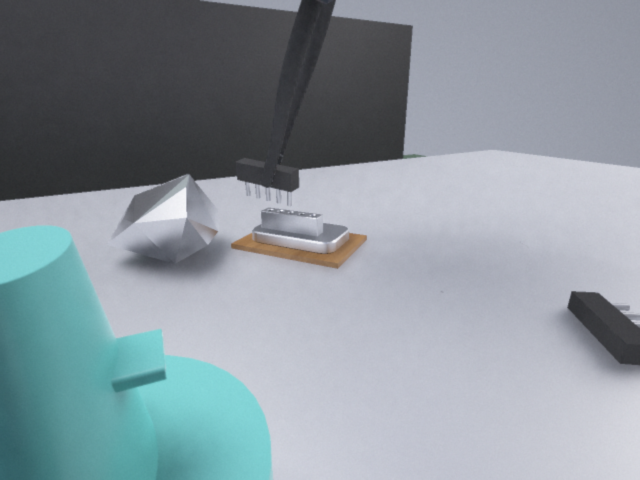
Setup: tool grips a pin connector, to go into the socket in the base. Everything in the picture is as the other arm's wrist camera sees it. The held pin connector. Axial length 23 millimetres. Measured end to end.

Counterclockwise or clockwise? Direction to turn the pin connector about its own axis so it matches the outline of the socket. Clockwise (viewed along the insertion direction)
Counterclockwise
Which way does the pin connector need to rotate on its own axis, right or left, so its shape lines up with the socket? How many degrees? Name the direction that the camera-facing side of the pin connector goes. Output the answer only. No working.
4 degrees right
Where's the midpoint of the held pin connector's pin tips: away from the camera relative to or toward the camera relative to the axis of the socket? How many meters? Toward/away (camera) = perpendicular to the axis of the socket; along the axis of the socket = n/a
Unclear from this view: probably between 0.010 m toward and 0.000 m. A closer look or another angle would help.
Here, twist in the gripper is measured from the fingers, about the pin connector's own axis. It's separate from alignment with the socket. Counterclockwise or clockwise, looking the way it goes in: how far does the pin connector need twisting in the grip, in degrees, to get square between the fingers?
counterclockwise, 20 degrees
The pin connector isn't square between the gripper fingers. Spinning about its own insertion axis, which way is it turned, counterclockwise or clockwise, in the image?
clockwise
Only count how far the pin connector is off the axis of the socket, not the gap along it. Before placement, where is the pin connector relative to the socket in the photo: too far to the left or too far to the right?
It's too far to the left.
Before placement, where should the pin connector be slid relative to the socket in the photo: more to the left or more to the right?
It should be slid more to the right.
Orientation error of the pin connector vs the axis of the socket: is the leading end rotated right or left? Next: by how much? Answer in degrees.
1 degree right
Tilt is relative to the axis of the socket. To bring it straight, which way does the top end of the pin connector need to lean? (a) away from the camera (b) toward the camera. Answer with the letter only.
a
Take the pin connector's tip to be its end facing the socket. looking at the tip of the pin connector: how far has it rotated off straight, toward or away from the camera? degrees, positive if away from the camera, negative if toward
+9°
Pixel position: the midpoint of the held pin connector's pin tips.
[268, 200]
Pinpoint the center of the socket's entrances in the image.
[291, 212]
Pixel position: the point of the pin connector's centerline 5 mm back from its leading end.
[268, 192]
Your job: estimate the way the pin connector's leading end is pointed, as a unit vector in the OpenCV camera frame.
[-0.01, 0.87, 0.49]
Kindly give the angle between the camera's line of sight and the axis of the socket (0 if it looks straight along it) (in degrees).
74
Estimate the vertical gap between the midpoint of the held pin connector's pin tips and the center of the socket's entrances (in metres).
0.010
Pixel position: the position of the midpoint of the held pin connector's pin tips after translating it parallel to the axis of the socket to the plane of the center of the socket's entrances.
[269, 215]
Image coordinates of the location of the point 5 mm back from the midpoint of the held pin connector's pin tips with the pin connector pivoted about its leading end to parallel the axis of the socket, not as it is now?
[268, 192]
